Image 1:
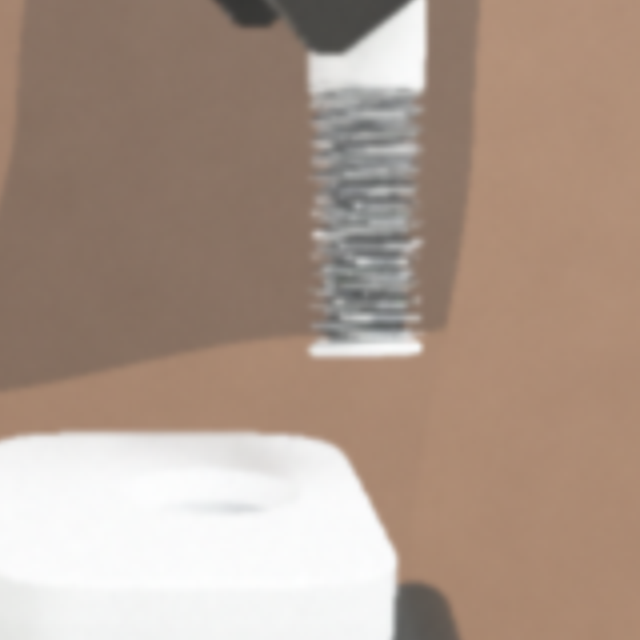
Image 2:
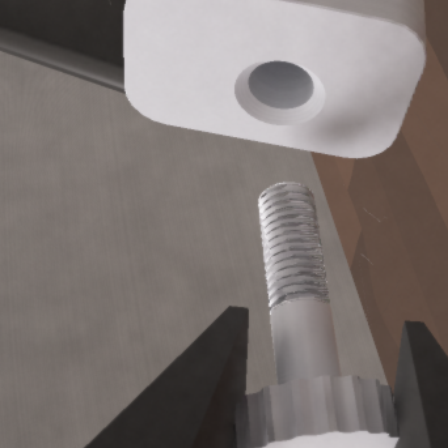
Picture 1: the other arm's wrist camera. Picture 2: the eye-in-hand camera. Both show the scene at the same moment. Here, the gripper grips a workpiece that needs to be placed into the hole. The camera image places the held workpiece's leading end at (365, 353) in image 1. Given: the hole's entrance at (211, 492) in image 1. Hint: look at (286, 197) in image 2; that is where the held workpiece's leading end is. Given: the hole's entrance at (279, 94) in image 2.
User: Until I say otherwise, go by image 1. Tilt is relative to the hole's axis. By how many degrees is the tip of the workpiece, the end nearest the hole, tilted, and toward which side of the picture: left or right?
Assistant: 2° to the right

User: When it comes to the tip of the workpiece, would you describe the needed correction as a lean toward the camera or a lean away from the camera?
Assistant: Away

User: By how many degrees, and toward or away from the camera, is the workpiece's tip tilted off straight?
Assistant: 12 degrees, toward the camera.

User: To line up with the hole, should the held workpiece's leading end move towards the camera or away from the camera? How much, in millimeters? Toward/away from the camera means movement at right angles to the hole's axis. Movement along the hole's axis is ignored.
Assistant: towards, 4.7 mm

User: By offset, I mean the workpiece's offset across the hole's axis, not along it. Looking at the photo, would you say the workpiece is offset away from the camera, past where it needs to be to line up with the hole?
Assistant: Yes
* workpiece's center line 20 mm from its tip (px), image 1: (366, 61)
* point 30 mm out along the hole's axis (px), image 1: (222, 53)
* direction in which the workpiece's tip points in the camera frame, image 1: [0.01, 0.99, 0.13]
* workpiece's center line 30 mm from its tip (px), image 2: (311, 399)
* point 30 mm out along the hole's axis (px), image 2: (248, 282)
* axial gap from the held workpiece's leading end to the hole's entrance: 9.1 mm
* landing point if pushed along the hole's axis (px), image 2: (292, 149)
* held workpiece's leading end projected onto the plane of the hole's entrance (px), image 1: (359, 479)
